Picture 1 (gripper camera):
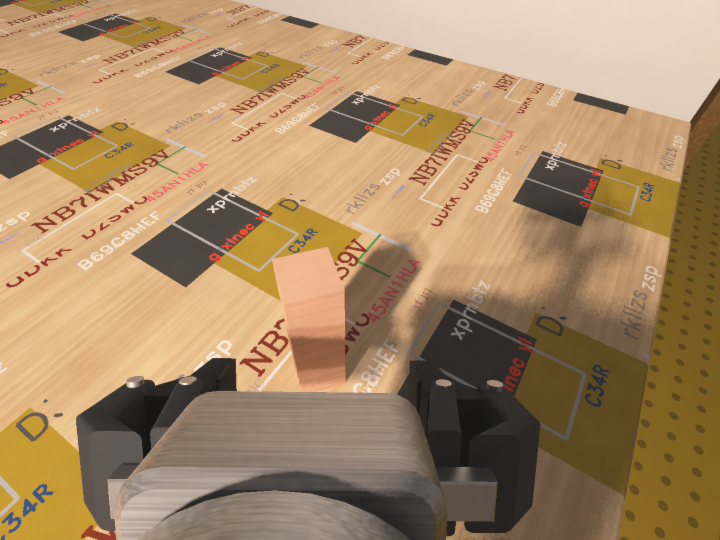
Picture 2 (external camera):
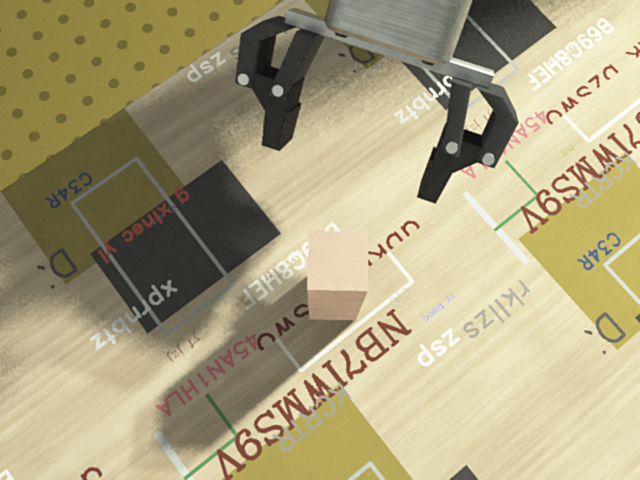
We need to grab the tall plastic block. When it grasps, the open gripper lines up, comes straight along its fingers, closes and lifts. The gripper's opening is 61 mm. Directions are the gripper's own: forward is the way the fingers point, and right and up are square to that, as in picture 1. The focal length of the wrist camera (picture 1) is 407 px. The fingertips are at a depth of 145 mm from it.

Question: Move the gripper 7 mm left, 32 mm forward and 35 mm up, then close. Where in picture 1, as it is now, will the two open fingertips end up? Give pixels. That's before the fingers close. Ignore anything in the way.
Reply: (239, 273) and (385, 276)

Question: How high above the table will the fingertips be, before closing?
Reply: 79 mm

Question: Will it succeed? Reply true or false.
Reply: true

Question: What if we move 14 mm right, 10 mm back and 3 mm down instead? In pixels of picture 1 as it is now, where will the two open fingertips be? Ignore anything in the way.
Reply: (272, 410) and (454, 412)

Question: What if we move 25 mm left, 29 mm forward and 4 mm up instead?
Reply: (195, 347) and (340, 349)
